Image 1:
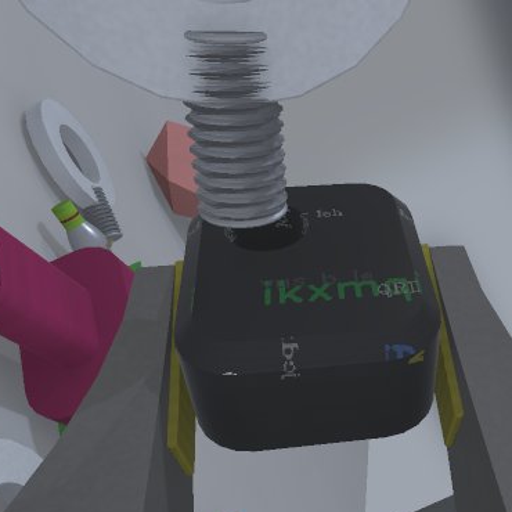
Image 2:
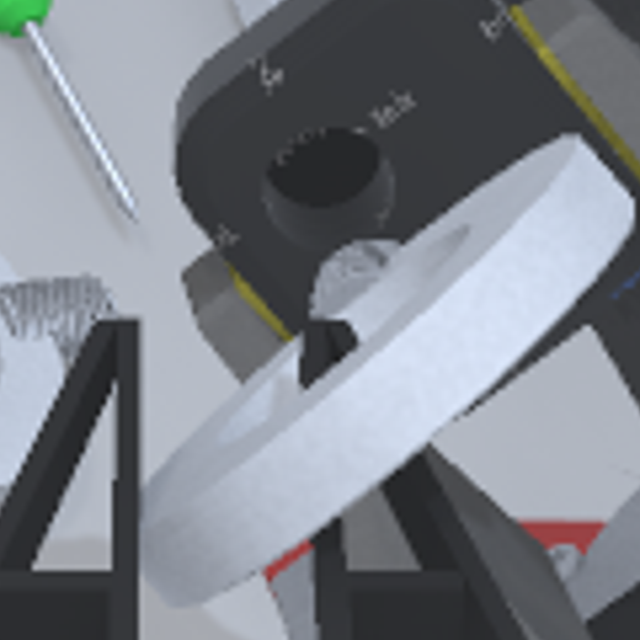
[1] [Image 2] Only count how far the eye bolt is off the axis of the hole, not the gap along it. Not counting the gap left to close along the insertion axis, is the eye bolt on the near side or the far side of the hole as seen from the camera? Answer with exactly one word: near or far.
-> far

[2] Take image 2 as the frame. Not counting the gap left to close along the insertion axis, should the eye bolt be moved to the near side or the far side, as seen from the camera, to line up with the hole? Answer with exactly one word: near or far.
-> near

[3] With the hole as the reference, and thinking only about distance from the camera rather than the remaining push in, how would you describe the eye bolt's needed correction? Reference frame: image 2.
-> Closer to the camera

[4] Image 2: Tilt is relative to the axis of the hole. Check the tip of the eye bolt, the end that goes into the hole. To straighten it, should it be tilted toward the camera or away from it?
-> Toward the camera

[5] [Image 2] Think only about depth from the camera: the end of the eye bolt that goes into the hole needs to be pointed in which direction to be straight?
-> Toward the camera

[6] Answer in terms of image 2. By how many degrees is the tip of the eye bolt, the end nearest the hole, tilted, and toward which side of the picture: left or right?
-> 3° to the right

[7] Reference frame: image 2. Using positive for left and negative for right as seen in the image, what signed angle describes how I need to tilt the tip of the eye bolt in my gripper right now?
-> 3°

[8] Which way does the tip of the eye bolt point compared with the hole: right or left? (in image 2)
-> Right

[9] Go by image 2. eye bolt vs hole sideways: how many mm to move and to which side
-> 1.7 mm, left
